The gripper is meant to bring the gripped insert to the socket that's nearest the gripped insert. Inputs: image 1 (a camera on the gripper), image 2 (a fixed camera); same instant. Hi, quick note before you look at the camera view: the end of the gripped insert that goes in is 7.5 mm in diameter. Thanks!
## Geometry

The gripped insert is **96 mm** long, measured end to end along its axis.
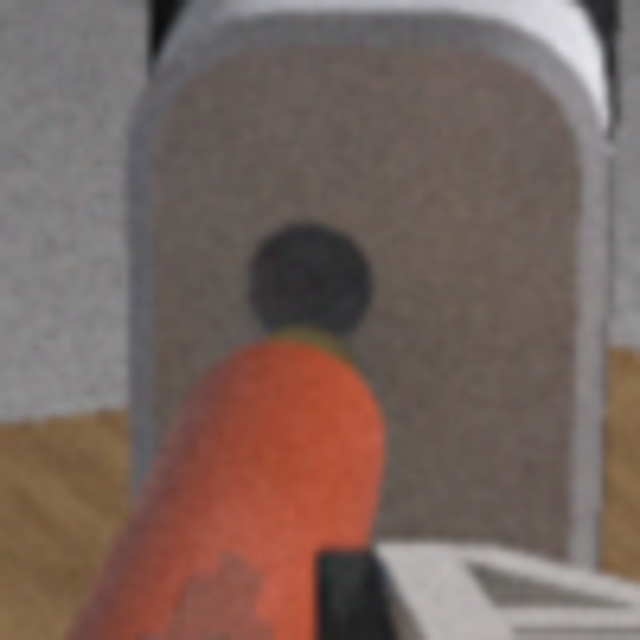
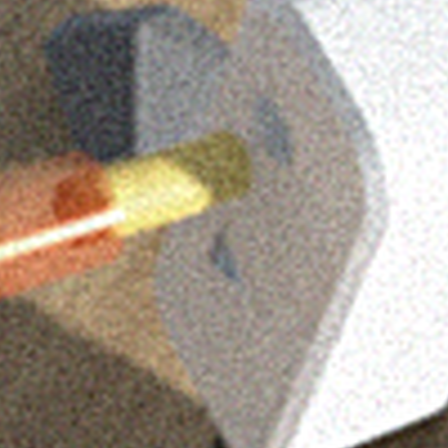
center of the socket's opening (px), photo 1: [309, 285]
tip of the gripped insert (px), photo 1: [300, 385]
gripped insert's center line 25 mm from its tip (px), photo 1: [270, 473]
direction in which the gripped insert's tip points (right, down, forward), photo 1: [0.11, -0.27, 0.96]
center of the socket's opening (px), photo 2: [273, 128]
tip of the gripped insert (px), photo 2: [236, 162]
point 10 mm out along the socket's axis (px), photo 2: [190, 159]
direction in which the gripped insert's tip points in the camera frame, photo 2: [0.90, -0.23, 0.37]
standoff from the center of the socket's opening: 3 mm
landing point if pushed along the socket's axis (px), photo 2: [261, 152]
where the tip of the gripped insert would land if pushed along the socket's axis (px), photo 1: [304, 370]
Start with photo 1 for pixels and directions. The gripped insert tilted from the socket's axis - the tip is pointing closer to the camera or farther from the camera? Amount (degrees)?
6 deg farther
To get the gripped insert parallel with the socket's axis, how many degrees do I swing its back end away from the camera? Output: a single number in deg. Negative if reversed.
6
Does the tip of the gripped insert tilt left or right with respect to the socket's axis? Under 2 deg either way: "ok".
ok
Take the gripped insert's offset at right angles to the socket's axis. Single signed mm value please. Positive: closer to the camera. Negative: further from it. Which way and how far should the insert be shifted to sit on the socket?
5
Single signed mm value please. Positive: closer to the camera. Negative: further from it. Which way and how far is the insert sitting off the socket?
-5
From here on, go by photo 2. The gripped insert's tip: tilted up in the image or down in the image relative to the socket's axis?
down
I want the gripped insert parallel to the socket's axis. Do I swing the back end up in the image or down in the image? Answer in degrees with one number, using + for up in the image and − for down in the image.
-3
